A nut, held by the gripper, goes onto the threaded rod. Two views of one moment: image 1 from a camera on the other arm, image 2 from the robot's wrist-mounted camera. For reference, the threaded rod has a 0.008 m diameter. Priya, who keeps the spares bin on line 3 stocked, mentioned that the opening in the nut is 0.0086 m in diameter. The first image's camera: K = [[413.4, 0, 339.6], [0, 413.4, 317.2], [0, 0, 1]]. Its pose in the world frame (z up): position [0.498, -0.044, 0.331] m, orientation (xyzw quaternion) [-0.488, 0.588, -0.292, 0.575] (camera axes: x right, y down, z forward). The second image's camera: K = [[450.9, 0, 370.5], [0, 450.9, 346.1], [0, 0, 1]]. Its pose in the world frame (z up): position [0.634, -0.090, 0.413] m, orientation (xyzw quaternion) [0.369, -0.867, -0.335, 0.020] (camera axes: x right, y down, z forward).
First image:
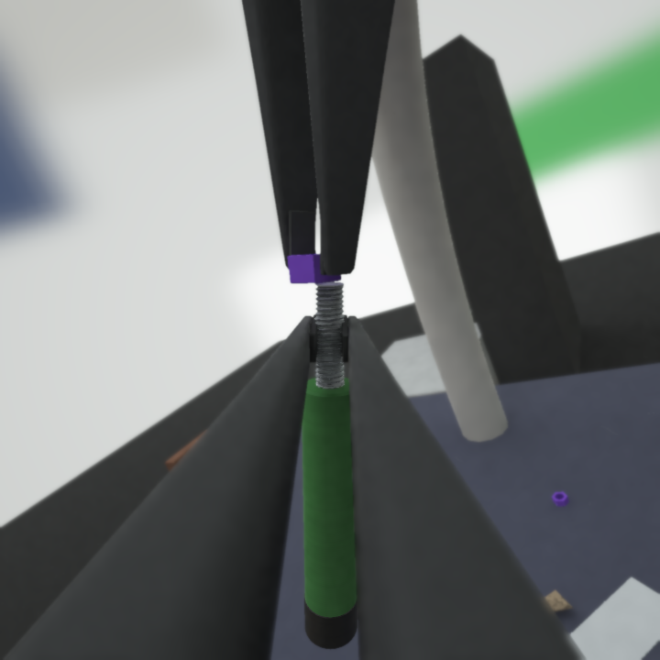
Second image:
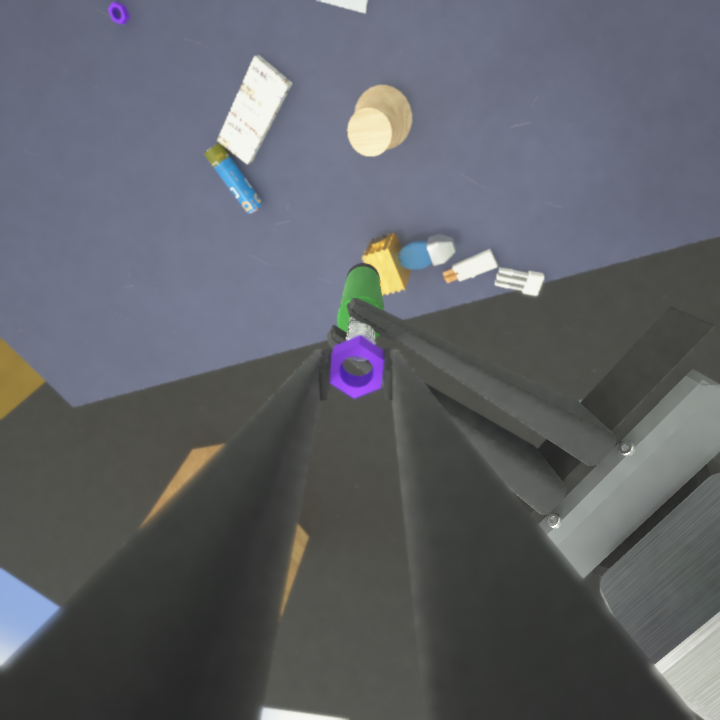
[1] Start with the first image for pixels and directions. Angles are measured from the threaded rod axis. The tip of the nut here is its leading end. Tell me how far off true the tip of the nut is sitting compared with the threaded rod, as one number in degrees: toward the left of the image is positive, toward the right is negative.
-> -4°

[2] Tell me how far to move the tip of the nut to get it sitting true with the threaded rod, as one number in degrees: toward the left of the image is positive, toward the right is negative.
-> 4°

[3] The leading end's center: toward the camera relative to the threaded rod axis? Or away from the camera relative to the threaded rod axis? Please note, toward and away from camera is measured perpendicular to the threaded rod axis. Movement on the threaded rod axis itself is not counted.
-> toward

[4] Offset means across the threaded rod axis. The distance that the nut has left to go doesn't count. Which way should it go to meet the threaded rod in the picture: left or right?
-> Right

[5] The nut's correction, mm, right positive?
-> 3.3 mm

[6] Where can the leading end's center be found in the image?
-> (316, 281)

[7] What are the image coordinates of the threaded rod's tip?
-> (329, 282)

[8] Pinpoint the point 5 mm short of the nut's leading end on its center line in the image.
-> (315, 261)

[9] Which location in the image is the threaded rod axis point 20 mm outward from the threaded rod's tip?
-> (329, 202)

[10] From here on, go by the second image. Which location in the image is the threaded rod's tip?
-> (360, 347)

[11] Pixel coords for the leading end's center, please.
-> (358, 361)

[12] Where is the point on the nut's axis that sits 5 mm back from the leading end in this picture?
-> (356, 368)

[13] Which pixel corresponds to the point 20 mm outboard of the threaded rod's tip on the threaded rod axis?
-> (359, 376)

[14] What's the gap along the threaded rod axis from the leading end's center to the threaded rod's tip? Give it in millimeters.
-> 0.5 mm

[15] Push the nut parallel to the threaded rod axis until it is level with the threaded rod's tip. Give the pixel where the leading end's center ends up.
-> (358, 360)

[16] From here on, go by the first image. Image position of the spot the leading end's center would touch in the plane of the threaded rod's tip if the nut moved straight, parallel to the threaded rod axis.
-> (316, 283)

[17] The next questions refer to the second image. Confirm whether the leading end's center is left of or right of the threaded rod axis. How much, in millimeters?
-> 0.4 mm left

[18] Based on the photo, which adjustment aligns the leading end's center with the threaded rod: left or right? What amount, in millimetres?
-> 0.4 mm right
